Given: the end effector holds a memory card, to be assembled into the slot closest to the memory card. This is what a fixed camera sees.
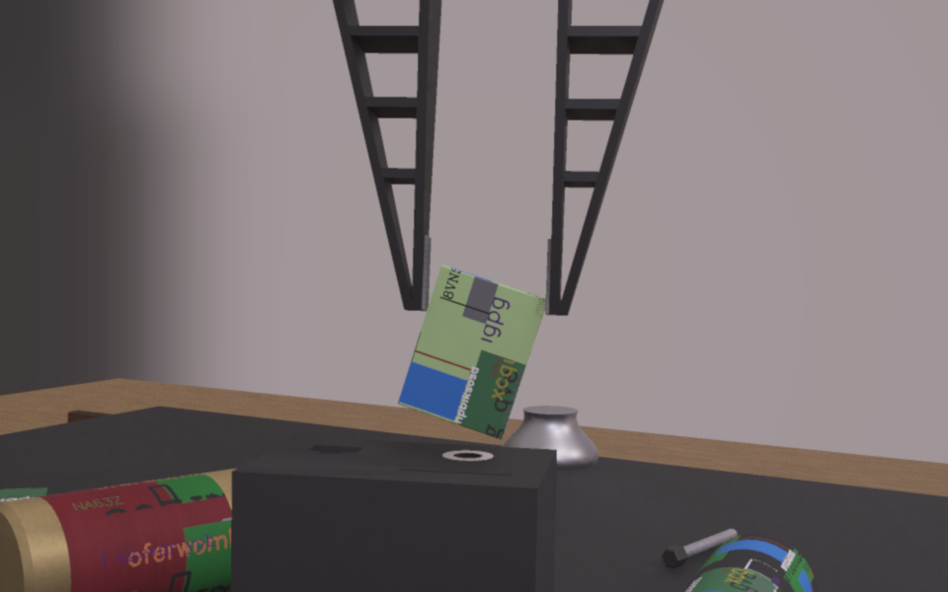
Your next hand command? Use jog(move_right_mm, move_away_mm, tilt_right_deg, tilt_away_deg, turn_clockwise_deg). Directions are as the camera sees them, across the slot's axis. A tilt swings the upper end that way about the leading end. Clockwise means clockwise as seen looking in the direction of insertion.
jog(1.1, -0.3, -16, 4, 2)
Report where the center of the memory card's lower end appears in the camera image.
[449, 421]
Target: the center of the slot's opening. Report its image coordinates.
[454, 471]
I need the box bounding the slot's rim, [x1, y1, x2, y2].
[397, 467, 510, 475]
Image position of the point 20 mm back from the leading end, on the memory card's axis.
[477, 334]
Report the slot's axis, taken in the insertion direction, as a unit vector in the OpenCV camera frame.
[-0.02, 1.00, 0.06]
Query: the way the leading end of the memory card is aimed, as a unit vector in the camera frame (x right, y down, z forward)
[-0.30, 0.94, 0.13]
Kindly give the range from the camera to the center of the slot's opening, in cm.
25.8 cm
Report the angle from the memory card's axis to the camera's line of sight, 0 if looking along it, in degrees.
76.6°
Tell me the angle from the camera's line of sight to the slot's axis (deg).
78.0°
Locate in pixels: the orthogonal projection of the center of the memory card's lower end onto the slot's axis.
[455, 421]
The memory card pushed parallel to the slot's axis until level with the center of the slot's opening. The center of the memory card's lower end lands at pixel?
[449, 470]
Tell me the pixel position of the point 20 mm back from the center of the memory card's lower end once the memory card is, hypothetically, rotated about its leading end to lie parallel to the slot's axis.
[451, 329]
